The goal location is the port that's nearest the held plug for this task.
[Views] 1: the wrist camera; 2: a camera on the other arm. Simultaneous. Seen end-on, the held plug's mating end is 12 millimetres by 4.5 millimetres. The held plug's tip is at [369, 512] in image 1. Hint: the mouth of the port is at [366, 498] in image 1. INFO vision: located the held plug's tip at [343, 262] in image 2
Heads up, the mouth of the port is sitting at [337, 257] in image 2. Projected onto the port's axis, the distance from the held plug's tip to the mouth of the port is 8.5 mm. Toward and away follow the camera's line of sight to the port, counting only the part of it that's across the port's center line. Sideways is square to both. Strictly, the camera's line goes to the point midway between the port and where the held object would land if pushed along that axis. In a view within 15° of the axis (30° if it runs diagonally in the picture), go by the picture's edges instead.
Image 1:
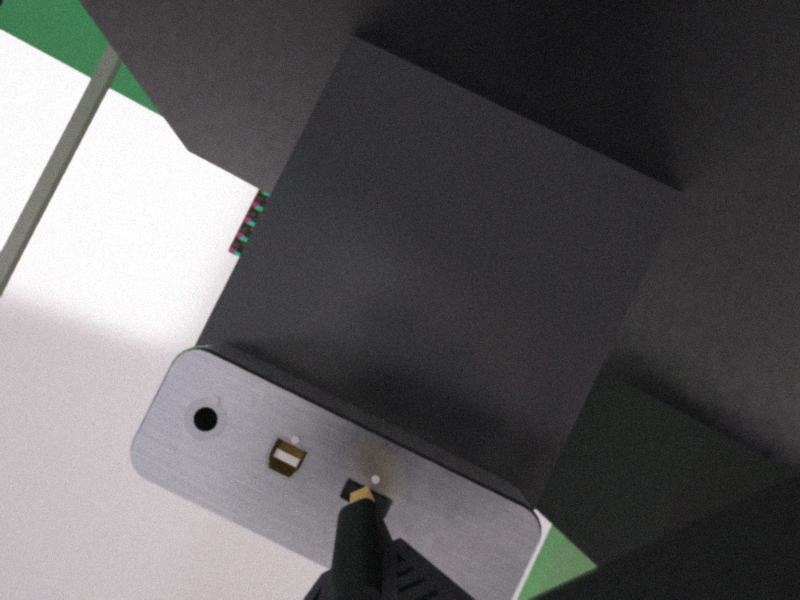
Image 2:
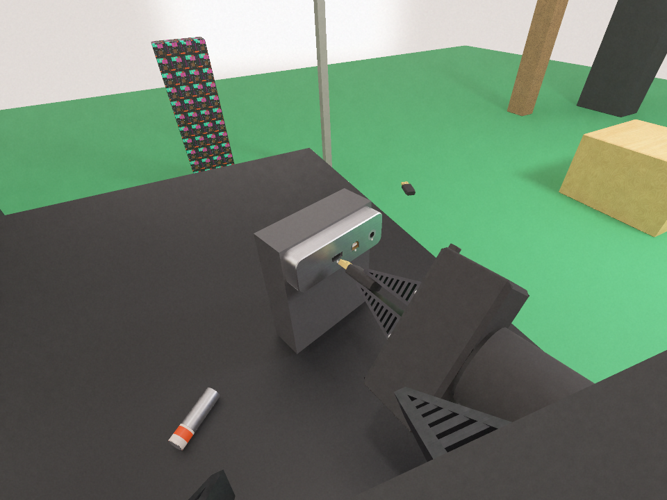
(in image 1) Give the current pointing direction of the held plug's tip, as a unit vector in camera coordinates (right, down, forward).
[-0.06, -0.01, 1.00]
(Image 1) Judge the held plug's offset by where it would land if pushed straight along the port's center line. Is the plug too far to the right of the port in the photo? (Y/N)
Y
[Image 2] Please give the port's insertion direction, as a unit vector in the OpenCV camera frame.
[-0.68, -0.44, 0.58]
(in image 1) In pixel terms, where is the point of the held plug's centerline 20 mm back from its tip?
[369, 560]
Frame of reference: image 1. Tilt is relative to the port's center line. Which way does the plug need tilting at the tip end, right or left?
Right
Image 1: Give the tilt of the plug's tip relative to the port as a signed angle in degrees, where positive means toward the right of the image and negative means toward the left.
-4°
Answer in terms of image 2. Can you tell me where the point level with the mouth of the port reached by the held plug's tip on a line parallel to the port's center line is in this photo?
[336, 257]
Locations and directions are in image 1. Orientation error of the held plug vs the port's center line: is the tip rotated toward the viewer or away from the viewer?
Toward
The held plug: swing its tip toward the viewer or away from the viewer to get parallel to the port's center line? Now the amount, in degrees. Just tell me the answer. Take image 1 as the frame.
Away, 3°
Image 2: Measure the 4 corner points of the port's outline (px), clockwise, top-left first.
[331, 258], [342, 251], [342, 255], [332, 262]
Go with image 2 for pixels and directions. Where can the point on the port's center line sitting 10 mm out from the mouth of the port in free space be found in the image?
[345, 262]
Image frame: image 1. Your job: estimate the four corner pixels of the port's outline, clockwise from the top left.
[348, 478], [393, 500], [384, 519], [339, 496]
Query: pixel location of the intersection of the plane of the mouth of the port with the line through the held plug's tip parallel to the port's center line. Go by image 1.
[370, 498]
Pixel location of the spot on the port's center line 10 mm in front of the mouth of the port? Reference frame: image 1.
[363, 514]
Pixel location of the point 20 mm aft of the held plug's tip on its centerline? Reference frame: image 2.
[359, 274]
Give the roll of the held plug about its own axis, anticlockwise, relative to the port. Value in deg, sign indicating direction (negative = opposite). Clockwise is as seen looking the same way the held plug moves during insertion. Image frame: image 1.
-41
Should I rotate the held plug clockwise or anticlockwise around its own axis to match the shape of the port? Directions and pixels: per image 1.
Anticlockwise
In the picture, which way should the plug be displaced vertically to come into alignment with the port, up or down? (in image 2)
Up
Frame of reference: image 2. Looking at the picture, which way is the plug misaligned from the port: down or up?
Down
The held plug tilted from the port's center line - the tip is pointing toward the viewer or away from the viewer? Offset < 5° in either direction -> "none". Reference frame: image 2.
none
